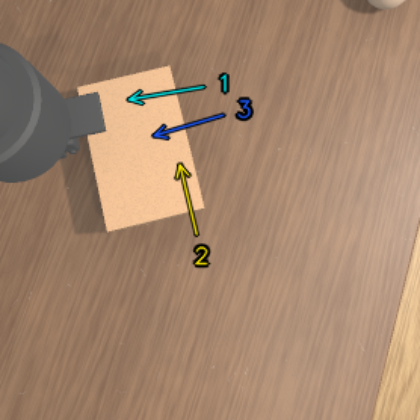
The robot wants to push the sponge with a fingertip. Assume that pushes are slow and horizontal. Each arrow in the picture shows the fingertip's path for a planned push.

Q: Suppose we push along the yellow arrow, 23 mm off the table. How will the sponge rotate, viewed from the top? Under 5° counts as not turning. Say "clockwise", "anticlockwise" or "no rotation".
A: anticlockwise
